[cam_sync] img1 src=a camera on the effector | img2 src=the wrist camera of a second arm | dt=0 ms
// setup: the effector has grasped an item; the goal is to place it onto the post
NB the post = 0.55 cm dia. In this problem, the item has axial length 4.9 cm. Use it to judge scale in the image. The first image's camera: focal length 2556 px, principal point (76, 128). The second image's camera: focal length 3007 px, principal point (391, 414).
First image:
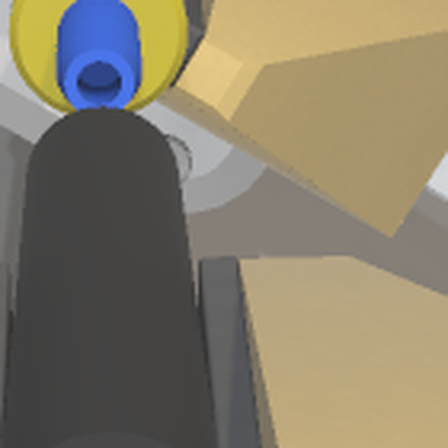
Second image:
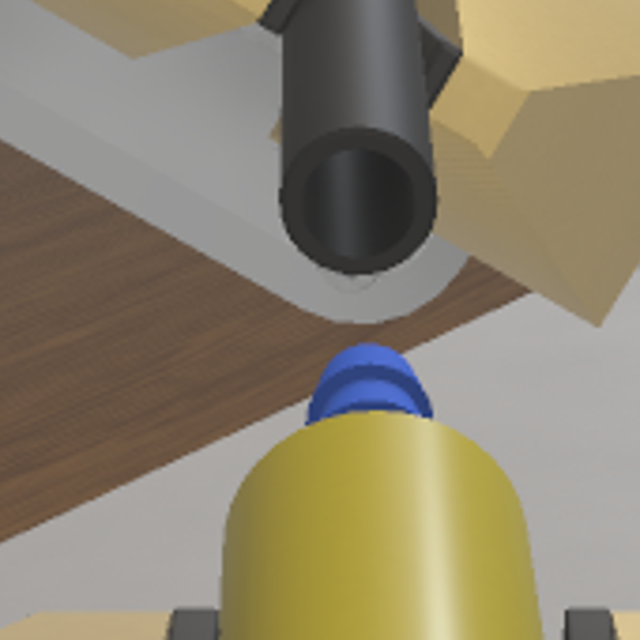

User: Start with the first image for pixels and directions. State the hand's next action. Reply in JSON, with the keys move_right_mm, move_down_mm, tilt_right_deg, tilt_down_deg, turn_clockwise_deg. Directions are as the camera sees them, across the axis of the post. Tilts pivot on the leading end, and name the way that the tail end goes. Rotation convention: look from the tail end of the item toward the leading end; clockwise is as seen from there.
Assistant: {"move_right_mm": 0.0, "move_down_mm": 0.0, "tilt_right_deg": 0, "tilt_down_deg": 0, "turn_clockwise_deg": 0}
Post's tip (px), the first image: (99, 83)
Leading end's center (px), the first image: (102, 179)
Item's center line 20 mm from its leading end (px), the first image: (105, 293)
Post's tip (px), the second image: (368, 389)
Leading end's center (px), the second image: (358, 203)
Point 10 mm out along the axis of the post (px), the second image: (364, 301)
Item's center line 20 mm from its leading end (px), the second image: (353, 79)
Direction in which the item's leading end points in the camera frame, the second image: [0.03, 0.42, -0.91]
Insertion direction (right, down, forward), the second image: [0.03, 0.42, -0.91]
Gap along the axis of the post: 23 mm
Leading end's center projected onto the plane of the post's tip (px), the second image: (367, 389)
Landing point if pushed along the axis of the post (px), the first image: (100, 83)
